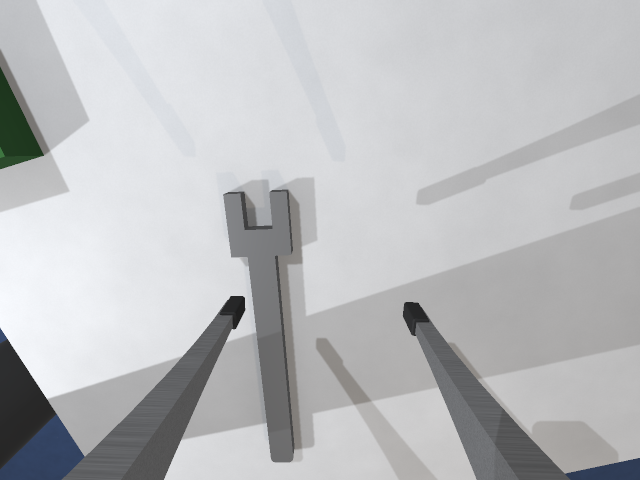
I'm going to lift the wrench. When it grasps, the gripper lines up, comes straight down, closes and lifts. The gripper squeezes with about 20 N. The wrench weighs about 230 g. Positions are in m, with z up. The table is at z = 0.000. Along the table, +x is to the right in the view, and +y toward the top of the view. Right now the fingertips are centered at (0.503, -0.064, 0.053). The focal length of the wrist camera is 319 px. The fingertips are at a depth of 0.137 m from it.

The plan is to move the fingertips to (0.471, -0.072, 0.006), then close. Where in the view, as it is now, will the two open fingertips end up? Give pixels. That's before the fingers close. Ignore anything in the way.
(211, 277) and (328, 281)

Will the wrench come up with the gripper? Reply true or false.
true

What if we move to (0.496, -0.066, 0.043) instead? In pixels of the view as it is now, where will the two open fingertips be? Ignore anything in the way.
(235, 296) and (383, 302)

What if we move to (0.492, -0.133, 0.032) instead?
(243, 398) and (365, 402)
